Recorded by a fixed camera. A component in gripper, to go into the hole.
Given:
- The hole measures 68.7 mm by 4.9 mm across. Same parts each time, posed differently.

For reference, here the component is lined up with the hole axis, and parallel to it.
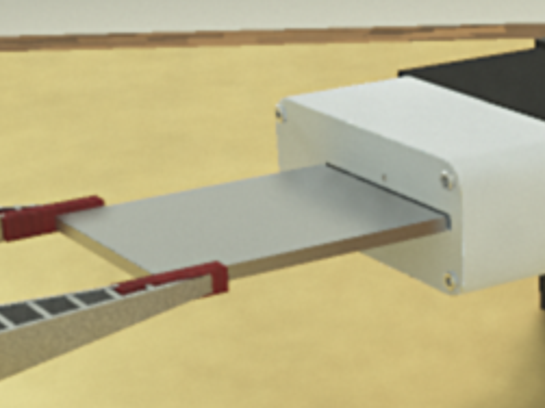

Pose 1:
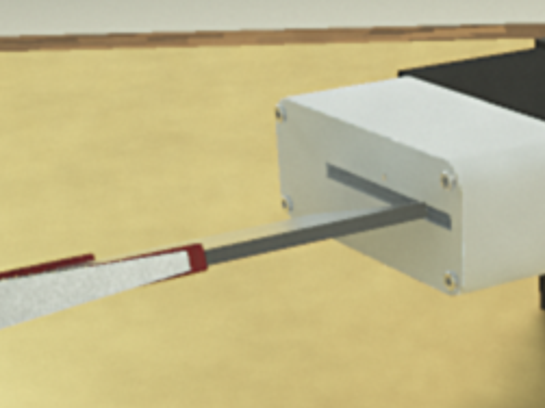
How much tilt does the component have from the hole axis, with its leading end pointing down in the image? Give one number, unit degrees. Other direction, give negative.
0
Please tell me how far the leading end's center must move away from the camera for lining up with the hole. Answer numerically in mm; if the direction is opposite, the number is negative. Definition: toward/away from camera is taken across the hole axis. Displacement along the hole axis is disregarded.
-2.4
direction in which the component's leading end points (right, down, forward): [0.79, -0.22, 0.57]

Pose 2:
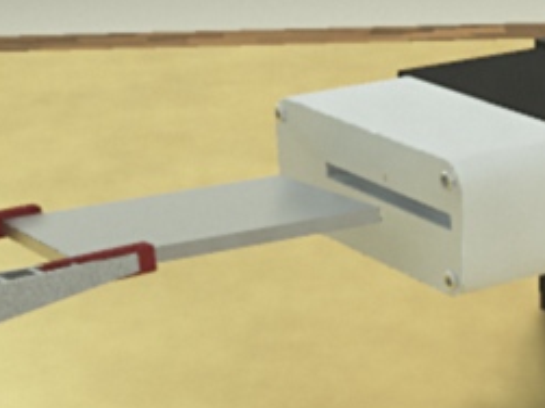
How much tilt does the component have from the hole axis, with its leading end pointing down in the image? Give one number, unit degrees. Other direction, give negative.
+2
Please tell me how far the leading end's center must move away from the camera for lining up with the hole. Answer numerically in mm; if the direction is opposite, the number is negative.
-7.6
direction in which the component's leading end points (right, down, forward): [0.84, -0.19, 0.51]

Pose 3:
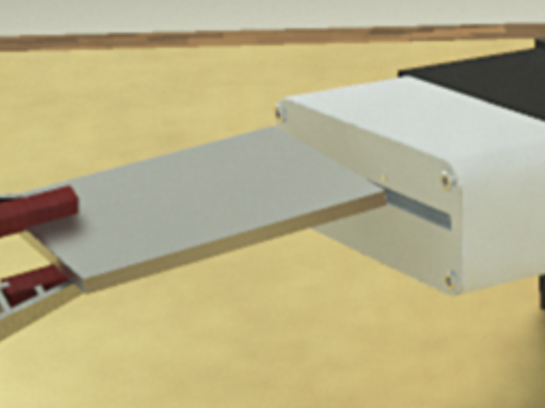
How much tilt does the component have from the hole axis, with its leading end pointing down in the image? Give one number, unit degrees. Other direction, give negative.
-4
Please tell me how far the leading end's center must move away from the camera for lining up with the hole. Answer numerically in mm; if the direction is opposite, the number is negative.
+5.3
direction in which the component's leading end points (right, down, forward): [0.82, -0.30, 0.49]

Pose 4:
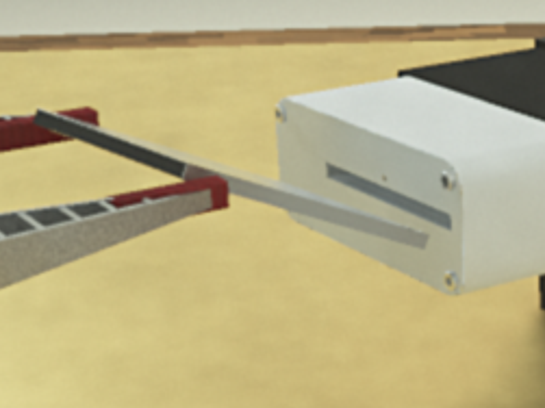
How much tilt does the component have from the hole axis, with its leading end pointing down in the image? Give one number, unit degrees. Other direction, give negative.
+21
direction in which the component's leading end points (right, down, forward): [0.61, 0.16, 0.77]

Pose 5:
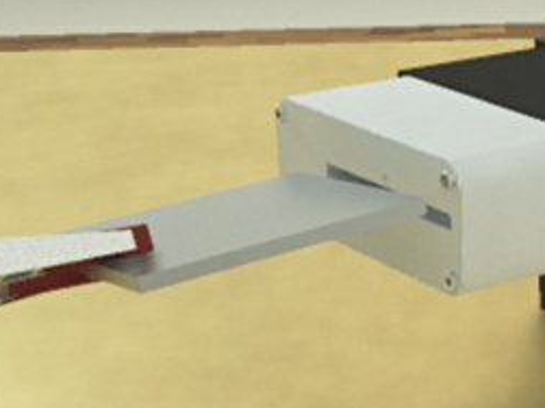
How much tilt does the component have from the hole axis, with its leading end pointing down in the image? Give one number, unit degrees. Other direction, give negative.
-3
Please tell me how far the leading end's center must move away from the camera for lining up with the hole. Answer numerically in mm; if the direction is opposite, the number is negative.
+8.3
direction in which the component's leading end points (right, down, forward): [0.77, -0.27, 0.58]
